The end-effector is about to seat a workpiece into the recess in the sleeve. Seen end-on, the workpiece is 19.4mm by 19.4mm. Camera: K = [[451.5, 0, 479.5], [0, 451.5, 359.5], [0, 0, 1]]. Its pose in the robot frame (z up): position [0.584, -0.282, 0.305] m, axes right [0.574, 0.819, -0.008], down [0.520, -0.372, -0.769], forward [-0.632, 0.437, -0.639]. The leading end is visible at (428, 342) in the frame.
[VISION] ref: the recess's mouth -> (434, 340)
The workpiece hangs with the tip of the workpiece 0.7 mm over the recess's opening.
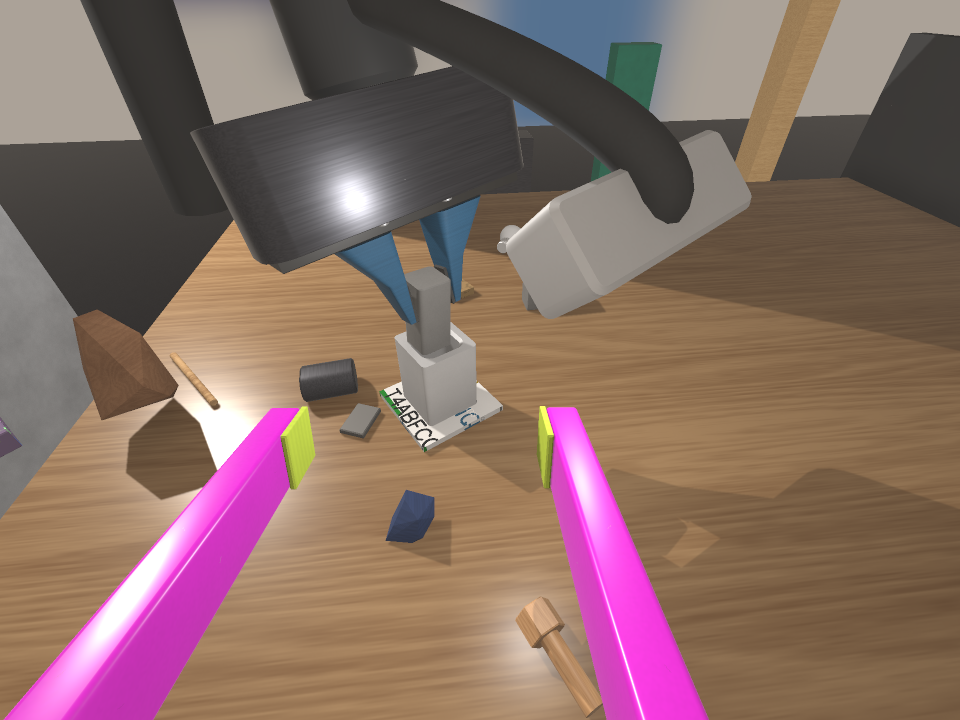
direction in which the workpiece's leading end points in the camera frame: [-0.04, 0.77, 0.63]
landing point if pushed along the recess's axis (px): (428, 343)
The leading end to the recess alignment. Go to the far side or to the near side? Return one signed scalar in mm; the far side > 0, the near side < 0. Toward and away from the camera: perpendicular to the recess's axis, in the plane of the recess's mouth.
+2
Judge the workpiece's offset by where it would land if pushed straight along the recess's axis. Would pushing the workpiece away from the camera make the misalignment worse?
No
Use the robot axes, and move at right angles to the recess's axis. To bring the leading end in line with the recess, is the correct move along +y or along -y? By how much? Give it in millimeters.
+y, 4 mm
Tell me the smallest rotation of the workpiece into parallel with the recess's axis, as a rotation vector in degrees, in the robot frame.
[2, -1, 0]
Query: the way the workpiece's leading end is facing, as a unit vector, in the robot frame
[-0.02, -0.04, -1.00]
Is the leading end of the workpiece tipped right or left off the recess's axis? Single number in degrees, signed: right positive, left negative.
-3
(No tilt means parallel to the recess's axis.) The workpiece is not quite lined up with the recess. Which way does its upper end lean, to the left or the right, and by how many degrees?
To the right, 3°
